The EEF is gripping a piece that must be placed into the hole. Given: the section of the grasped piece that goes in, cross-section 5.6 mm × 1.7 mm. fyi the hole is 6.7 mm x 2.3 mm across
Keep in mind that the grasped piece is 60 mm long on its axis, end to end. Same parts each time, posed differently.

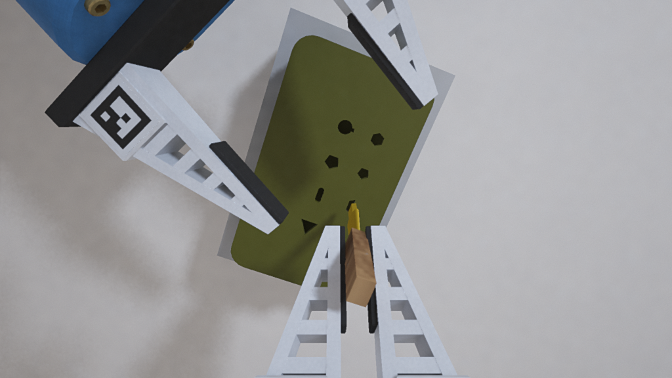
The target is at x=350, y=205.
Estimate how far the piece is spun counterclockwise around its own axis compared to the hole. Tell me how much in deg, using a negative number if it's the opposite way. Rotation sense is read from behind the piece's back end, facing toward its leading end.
0.8
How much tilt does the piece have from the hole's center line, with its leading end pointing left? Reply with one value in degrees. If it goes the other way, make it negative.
-0.4
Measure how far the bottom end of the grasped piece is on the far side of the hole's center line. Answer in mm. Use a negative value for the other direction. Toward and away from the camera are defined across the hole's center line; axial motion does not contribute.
-2.1
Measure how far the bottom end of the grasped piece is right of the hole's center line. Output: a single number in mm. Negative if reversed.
0.6
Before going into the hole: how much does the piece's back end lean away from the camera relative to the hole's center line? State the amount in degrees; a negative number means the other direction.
-1.3
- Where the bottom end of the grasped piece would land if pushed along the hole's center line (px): x=350, y=201

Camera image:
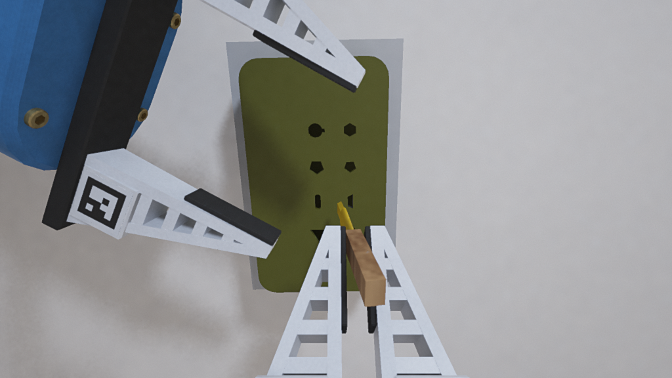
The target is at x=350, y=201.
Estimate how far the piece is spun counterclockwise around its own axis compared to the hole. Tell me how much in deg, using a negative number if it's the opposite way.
-1.1
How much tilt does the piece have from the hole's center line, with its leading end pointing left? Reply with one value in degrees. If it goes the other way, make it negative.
7.8
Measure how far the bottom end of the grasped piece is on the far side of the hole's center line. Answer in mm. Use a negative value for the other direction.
-1.1
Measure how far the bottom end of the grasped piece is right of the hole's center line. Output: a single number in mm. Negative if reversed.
-5.0
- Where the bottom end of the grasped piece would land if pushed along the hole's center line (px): x=338, y=199

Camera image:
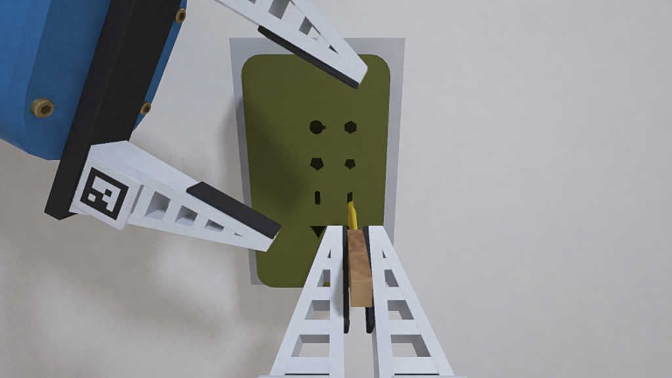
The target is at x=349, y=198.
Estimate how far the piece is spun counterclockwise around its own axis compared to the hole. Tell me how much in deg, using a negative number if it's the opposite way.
0.0
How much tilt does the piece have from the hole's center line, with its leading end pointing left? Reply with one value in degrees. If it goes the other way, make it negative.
0.0
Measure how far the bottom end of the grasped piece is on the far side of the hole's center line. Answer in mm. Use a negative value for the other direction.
0.0
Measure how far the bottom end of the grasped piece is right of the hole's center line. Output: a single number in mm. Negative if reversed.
0.0
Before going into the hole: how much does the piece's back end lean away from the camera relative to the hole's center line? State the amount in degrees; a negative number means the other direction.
0.0
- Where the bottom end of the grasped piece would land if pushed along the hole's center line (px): x=349, y=198
